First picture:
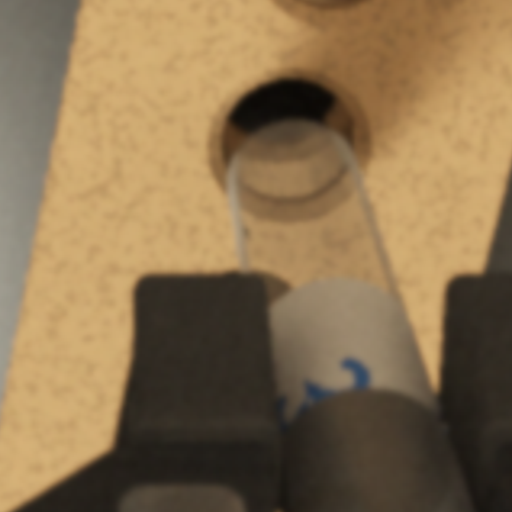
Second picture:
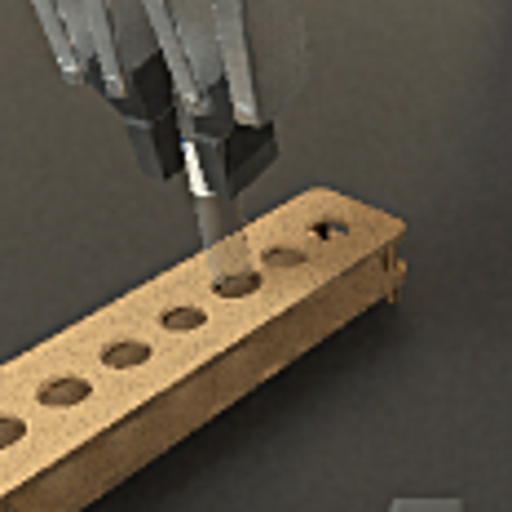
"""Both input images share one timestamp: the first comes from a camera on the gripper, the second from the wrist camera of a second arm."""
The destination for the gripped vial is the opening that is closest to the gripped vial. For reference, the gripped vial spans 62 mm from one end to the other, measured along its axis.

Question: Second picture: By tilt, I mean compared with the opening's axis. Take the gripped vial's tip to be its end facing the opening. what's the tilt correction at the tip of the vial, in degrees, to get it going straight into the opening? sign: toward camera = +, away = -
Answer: +3.4°
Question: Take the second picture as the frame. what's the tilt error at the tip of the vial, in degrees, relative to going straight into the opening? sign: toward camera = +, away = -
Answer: -3.4°
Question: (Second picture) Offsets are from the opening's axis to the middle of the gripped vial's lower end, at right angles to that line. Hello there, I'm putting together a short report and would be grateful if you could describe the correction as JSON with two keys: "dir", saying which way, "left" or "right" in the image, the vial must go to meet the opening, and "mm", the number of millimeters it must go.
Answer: {"dir": "right", "mm": 1}
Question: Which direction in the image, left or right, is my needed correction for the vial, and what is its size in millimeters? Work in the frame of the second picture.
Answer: Right, 1 mm
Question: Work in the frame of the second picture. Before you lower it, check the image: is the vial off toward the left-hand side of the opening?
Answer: Yes
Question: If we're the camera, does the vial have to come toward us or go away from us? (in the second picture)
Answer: away from us
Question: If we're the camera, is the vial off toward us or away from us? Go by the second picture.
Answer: toward us
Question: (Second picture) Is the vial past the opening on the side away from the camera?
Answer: No
